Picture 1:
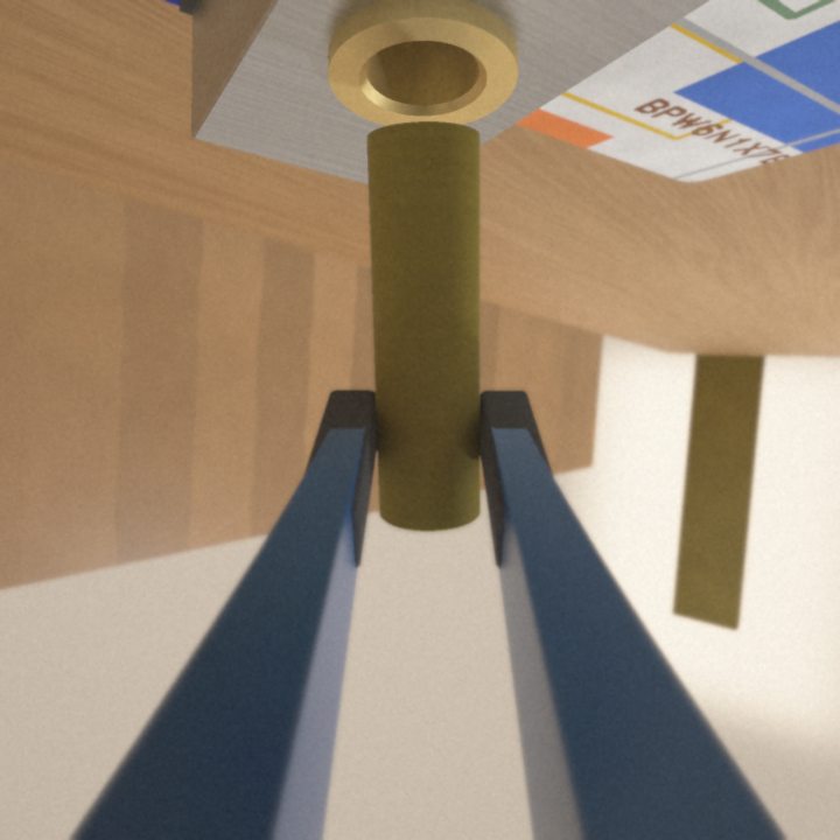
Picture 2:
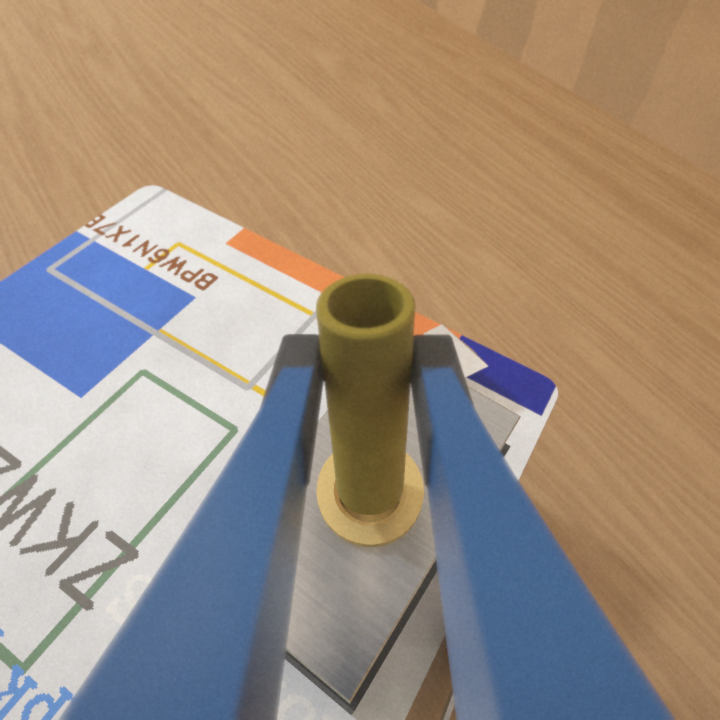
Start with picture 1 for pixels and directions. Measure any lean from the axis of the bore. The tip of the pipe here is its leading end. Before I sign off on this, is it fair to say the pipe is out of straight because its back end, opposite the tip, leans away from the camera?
Yes

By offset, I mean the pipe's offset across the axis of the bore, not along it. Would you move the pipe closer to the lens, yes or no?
No

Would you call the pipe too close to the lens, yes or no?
Yes
